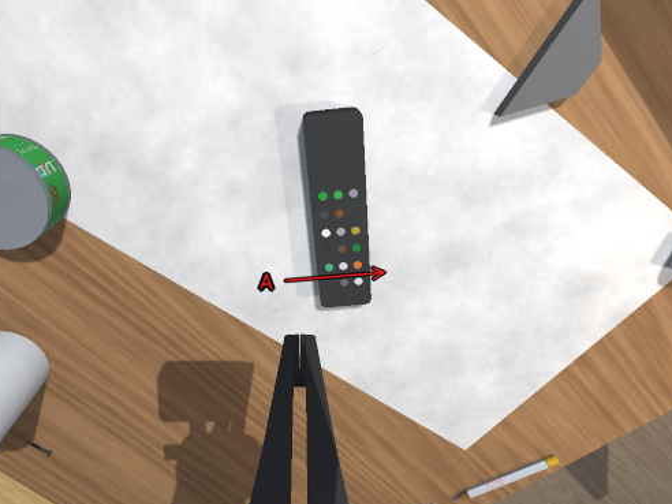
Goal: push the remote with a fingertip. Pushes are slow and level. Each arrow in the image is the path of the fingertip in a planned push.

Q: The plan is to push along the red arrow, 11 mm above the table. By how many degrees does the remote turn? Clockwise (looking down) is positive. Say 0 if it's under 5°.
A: -34
